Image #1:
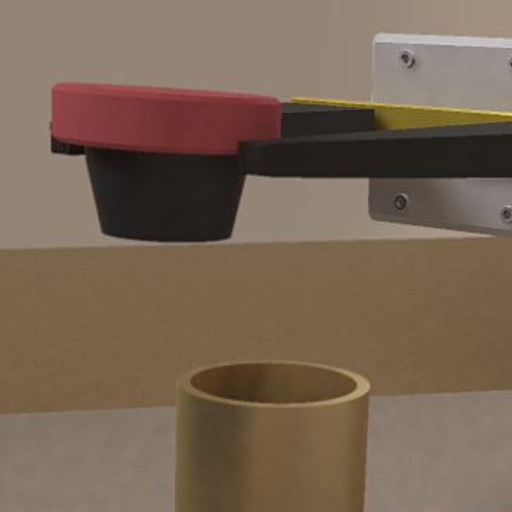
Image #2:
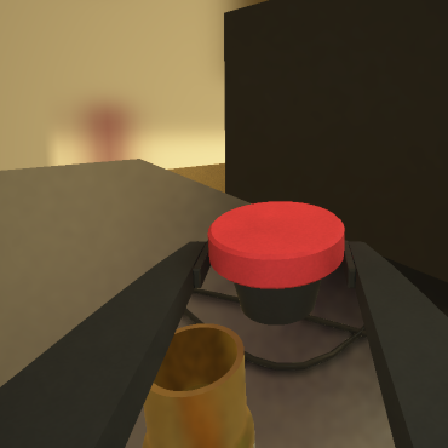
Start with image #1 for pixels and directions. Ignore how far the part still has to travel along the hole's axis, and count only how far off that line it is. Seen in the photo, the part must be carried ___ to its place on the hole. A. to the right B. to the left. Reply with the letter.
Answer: A
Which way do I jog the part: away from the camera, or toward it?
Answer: toward
